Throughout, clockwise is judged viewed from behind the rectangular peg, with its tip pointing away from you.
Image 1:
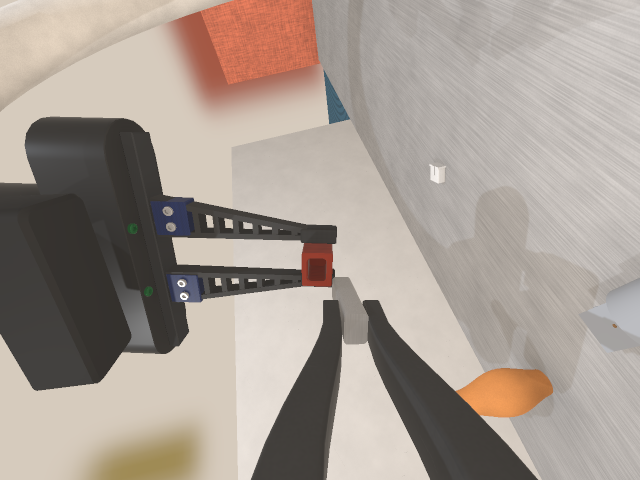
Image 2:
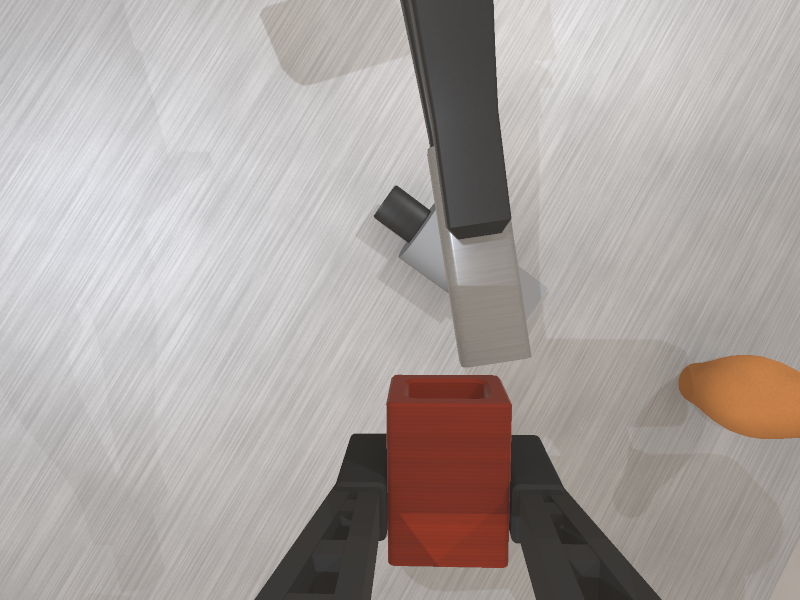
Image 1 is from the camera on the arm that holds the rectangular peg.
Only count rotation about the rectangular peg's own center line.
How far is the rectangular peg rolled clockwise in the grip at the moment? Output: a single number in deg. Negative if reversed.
0
